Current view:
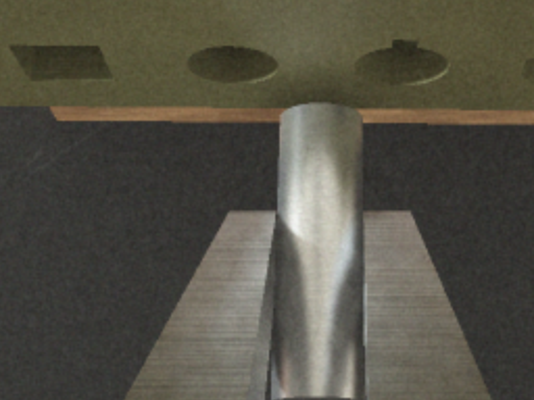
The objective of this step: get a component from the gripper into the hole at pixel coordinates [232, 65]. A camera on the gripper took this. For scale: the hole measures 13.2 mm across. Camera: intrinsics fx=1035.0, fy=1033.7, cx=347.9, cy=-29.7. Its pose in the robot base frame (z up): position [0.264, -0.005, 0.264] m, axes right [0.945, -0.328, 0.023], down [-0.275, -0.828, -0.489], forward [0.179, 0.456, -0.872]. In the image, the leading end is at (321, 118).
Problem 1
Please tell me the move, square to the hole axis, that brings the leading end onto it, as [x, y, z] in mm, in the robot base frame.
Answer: [-12.0, 4.2, 11.2]
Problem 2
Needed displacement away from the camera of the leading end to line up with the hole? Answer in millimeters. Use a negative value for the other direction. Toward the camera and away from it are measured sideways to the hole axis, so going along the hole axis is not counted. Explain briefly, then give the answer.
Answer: Leading end at (321, 118), hole at (232, 65)
Gap along the axis ≈ 3.6 mm
Pushed straight in, it lands at (321, 96)
Its miss has a component of 28.0 px away from the camera
Scale that way ≈ 2.66 px/mm
Offset = 28.0 / 2.66 = 10.5 mm
Final answer: -10.5
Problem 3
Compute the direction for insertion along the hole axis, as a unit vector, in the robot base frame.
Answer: [0.33, 0.94, 0.00]
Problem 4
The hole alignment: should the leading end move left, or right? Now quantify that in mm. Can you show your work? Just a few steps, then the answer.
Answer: Leading end at (321, 118), hole at (232, 65)
Gap along the axis ≈ 3.6 mm
Pushed straight in, it lands at (321, 96)
Its miss has a component of 89.8 px right
Scale that way ≈ 6.76 px/mm
Offset = 89.8 / 6.76 = 13.3 mm
Final answer: left, 13.3 mm
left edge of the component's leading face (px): (280, 117)
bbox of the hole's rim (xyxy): [186, 46, 278, 83]
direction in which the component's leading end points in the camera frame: [0.00, -0.87, 0.49]
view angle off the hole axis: 66°
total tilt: 0°
